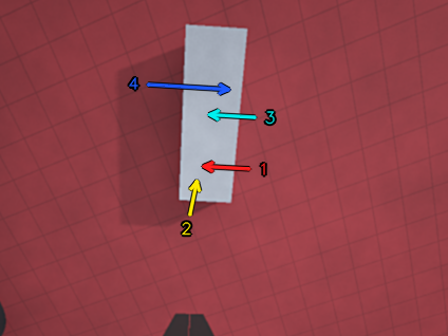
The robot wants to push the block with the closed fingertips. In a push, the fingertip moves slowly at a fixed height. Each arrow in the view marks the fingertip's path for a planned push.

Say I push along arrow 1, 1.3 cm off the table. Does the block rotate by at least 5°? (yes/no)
yes
